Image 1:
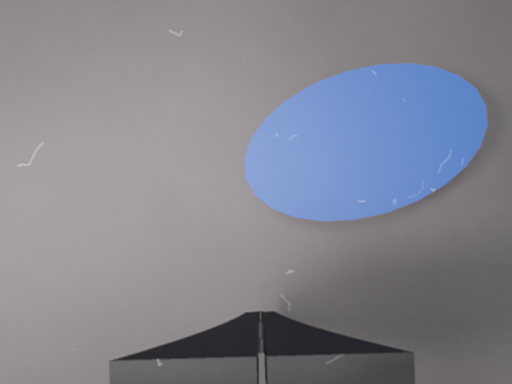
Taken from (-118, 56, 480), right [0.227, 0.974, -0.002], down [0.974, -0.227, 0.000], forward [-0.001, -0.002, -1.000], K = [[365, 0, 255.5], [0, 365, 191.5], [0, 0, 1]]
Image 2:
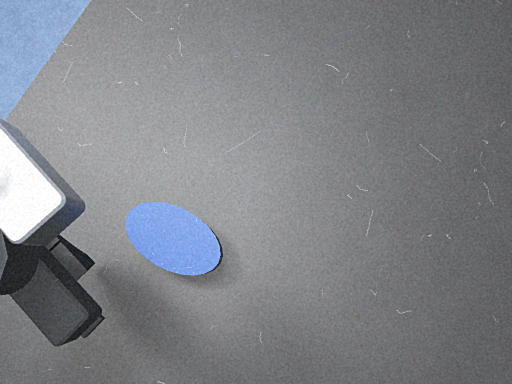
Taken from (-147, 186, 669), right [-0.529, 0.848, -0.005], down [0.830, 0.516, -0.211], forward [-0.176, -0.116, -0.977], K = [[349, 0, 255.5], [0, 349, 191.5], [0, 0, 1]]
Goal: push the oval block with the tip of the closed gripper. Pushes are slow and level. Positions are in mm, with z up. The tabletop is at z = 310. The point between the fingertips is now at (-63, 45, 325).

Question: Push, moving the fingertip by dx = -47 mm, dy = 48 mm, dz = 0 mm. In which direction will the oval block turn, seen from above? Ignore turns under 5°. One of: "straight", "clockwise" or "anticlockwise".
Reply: straight

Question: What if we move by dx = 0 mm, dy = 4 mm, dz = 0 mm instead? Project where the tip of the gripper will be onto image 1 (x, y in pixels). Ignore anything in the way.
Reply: (269, 322)
